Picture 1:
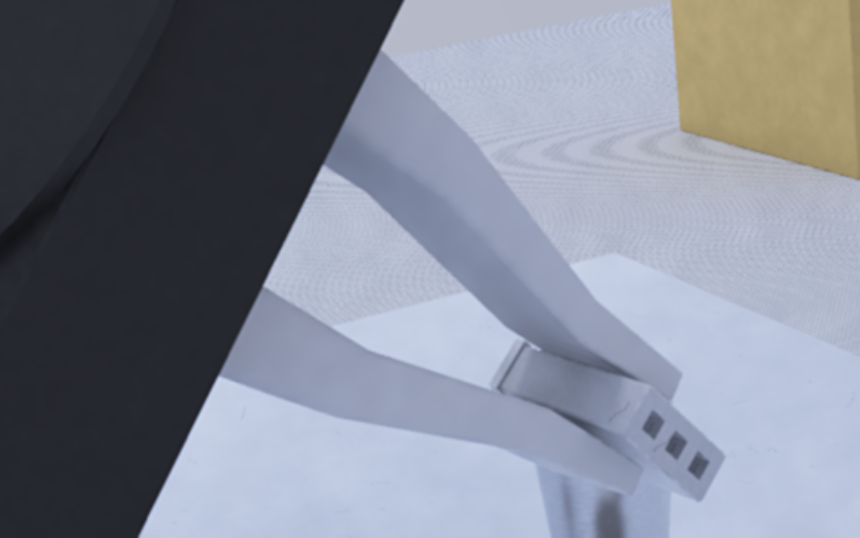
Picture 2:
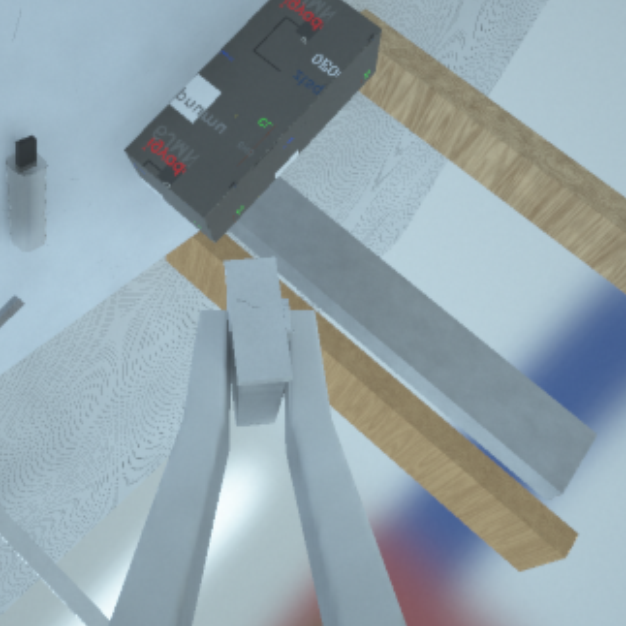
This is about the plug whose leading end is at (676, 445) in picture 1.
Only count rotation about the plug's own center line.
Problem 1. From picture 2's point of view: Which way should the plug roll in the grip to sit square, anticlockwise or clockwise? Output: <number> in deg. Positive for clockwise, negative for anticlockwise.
+7
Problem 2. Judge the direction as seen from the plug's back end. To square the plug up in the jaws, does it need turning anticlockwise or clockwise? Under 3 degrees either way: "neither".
Clockwise
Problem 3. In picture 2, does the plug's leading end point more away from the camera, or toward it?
Away
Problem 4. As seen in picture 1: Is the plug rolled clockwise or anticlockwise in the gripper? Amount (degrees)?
Clockwise, 7 degrees
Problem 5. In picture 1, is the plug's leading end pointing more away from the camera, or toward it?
Toward
